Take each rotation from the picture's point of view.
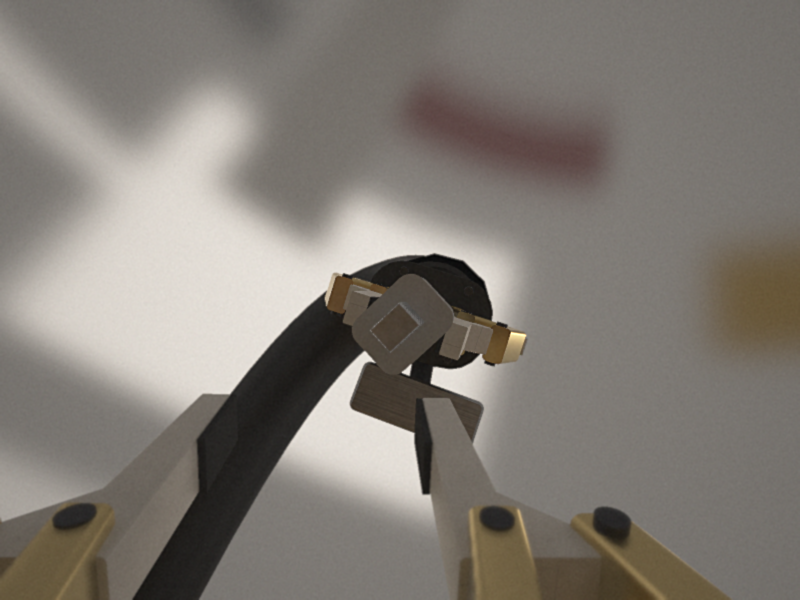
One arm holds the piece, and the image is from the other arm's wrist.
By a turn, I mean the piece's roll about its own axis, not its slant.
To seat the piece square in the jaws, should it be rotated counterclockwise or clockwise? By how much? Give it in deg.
counterclockwise, 30°

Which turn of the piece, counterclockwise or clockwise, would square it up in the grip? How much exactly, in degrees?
counterclockwise, 30°
